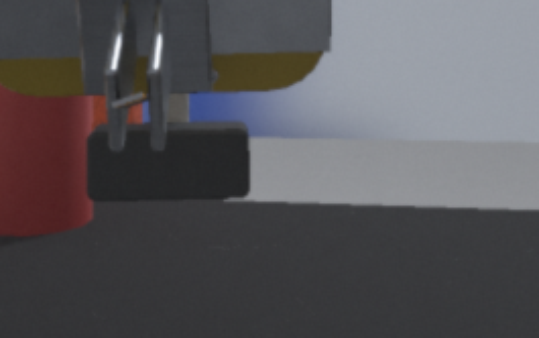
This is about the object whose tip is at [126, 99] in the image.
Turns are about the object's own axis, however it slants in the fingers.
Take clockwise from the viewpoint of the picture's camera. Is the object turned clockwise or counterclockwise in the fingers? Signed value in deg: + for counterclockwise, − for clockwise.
18
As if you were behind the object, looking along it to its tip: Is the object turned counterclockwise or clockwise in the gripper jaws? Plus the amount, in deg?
Clockwise, 18°
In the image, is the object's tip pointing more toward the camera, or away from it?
Toward
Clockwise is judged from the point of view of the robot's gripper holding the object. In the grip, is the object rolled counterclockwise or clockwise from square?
Clockwise
